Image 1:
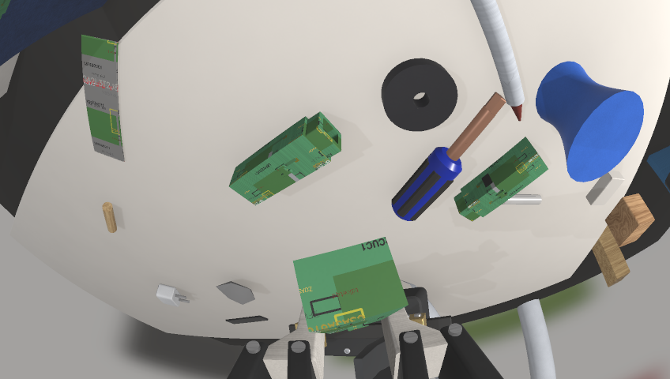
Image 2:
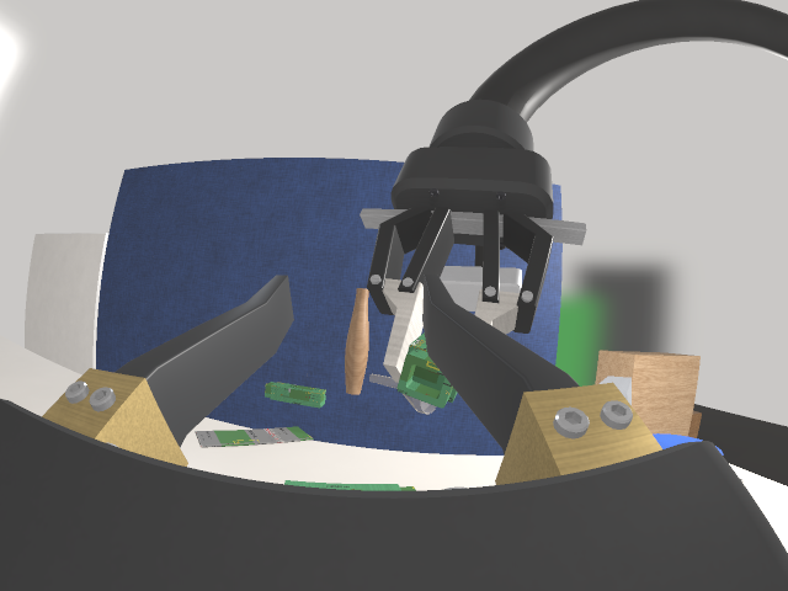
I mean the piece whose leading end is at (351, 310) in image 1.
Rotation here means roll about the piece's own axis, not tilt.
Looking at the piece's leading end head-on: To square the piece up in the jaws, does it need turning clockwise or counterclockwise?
counterclockwise
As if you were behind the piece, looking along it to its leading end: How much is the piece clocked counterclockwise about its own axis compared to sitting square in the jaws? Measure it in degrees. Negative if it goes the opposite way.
10
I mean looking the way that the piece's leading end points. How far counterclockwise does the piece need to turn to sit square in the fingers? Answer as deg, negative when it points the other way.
-10
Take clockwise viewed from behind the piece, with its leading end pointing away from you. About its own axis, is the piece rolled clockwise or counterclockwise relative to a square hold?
counterclockwise
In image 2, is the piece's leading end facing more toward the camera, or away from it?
toward
